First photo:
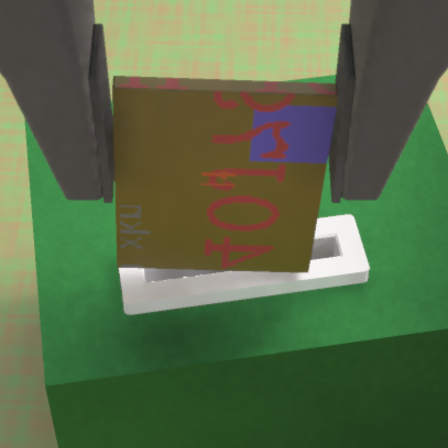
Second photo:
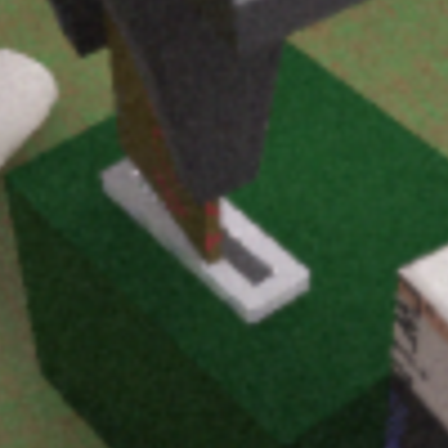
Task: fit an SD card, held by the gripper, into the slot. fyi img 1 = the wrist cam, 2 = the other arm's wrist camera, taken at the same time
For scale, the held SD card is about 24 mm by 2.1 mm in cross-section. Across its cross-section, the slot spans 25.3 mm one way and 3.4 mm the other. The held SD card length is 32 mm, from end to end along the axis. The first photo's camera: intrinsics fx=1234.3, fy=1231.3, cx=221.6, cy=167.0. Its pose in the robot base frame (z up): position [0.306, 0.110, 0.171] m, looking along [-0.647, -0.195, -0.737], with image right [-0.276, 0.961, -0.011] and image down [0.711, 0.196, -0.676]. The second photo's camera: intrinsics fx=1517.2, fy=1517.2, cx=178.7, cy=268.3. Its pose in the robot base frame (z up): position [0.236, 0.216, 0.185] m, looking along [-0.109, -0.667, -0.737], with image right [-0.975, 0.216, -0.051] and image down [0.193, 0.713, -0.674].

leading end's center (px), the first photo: [213, 264]
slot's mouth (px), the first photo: [241, 257]
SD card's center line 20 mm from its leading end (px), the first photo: [220, 159]
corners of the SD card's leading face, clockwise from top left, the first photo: [118, 255], [307, 260], [308, 274], [117, 268]
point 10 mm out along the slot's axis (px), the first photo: [241, 207]
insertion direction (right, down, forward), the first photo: [0.01, 0.68, 0.74]
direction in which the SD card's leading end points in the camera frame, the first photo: [-0.05, 0.66, 0.75]
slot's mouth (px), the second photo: [201, 222]
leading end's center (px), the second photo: [169, 201]
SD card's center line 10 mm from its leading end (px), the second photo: [165, 147]
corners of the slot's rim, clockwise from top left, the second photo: [132, 176], [152, 164], [275, 271], [254, 284]
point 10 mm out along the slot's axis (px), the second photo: [198, 165]
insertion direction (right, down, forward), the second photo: [0.05, 0.67, 0.74]
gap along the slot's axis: 1.9 mm
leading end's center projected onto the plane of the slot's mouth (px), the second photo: [170, 212]
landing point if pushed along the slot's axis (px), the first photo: [213, 273]
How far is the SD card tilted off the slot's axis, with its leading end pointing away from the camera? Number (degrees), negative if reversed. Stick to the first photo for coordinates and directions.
1
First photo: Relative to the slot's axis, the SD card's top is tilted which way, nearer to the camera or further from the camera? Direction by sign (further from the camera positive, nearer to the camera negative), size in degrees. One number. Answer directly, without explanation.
-1
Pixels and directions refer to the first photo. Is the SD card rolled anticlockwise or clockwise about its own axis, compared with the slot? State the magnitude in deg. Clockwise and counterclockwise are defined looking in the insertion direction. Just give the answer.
9° clockwise
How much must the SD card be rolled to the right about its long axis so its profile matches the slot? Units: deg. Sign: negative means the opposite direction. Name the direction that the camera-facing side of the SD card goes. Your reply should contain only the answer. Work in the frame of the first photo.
9
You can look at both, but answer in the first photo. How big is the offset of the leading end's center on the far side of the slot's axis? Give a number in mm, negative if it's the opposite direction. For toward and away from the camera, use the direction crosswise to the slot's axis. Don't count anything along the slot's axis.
-2.6
